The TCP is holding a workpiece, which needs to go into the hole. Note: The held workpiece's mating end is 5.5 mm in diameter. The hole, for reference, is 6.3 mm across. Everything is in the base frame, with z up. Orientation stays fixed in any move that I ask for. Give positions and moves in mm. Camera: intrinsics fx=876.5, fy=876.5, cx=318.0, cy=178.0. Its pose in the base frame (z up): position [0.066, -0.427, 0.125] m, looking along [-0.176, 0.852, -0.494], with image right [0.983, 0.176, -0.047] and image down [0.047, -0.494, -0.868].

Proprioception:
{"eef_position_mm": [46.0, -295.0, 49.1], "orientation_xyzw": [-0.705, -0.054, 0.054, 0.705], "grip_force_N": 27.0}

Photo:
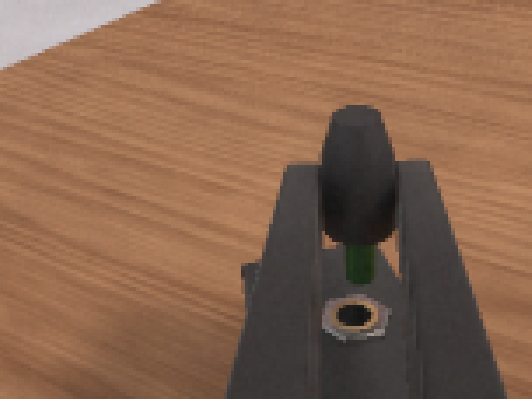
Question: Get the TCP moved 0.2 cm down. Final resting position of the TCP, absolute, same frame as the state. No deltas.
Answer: [46.0, -295.0, 47.1]
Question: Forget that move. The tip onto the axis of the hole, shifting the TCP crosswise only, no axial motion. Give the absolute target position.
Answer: [45.5, -301.0, 49.1]
